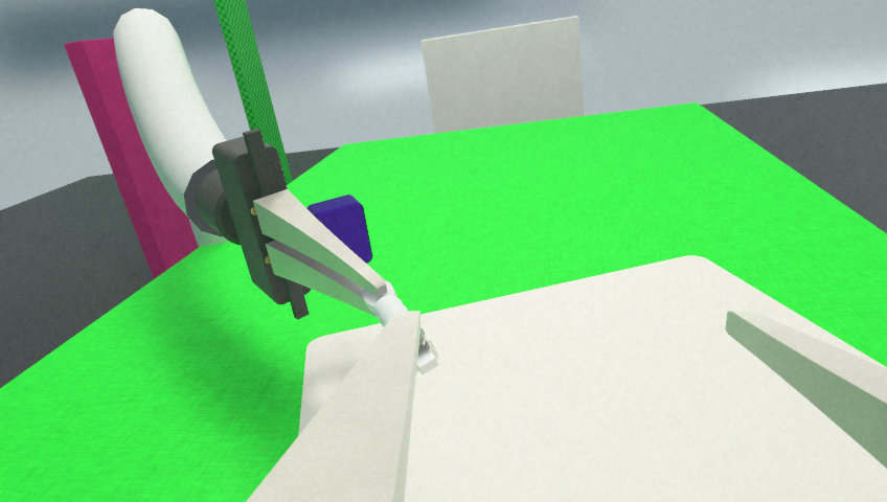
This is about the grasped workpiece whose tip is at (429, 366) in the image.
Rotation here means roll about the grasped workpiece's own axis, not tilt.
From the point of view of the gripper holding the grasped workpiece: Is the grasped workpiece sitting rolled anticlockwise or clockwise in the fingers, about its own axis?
Clockwise
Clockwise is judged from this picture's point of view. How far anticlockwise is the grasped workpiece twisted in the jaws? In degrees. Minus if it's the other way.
14.3
